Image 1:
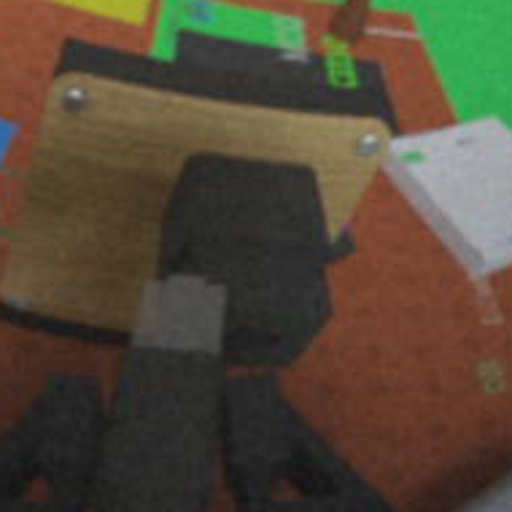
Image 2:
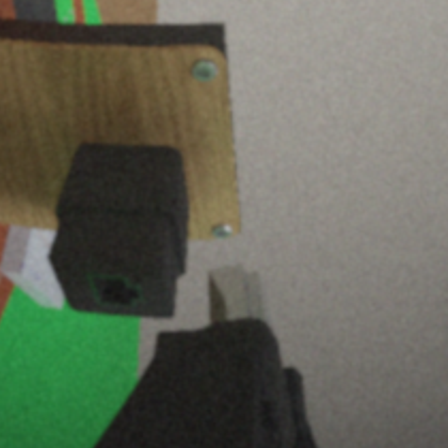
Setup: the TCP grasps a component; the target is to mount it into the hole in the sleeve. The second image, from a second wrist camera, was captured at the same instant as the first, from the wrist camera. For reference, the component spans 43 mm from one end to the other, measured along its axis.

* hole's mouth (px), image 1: x=245, y=340
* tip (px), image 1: x=185, y=294
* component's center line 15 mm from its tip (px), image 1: x=173, y=366
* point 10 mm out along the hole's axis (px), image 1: x=247, y=381
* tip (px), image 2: x=233, y=282
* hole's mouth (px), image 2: x=112, y=291
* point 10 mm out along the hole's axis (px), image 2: x=106, y=323
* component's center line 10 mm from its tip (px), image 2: x=237, y=317
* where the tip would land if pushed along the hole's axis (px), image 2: x=232, y=251
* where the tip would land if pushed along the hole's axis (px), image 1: x=186, y=255

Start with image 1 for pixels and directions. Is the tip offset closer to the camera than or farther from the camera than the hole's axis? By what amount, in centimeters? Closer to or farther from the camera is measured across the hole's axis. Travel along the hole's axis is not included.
3.16 cm closer

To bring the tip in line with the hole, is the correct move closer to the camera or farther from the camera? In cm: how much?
3.16 cm farther

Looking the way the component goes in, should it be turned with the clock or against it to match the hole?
With it

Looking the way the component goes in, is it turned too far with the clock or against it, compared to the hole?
Against it

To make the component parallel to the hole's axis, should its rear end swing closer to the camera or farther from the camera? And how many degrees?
4° farther

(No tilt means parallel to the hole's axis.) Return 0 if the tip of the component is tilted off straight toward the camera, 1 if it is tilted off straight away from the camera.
1

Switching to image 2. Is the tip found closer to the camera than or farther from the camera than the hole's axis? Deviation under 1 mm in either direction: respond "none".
closer

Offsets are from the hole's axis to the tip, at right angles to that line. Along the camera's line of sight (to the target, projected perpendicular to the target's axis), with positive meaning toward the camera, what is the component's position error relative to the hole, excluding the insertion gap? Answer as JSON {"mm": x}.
{"mm": 22.3}
